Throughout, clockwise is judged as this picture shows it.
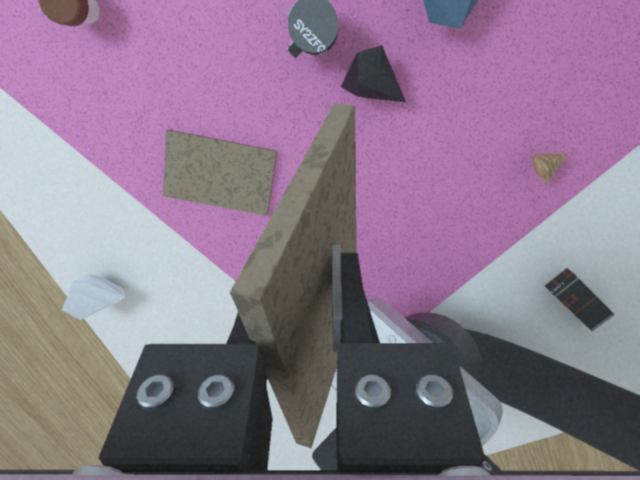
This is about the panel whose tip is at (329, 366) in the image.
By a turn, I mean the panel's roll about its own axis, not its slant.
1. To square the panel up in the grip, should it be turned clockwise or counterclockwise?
counterclockwise
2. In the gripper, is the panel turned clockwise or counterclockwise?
clockwise
